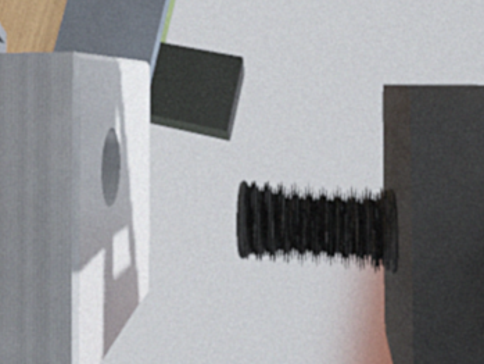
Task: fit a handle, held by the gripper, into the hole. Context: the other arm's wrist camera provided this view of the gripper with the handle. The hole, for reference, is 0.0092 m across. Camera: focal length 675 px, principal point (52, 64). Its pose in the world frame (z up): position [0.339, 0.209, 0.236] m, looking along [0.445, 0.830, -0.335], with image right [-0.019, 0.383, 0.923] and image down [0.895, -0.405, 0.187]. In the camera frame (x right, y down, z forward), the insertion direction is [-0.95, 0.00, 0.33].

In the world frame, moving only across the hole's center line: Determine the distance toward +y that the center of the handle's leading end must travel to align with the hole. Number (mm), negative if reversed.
8.3
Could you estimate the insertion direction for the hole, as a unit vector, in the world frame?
[0.17, -0.09, -0.98]
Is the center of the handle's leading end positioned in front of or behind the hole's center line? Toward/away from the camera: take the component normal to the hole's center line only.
In front
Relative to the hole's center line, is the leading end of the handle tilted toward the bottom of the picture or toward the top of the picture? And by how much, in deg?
0°
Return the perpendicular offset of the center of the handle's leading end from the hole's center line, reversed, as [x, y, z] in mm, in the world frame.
[0.2, 8.3, -0.8]
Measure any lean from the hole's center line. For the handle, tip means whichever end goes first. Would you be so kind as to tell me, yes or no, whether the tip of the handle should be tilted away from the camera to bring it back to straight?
No
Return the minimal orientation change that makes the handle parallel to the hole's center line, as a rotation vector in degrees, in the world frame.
[-3, 1, -1]
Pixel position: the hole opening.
(111, 167)
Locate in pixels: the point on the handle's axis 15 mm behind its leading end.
(410, 232)
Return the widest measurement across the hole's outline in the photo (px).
79 px
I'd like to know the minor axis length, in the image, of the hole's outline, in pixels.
19 px
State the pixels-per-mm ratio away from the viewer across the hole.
2.1
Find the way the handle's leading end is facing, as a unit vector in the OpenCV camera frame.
[-0.93, 0.01, 0.38]
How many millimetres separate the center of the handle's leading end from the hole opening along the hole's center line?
15.1 mm
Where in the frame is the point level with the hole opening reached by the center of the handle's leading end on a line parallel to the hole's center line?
(93, 208)
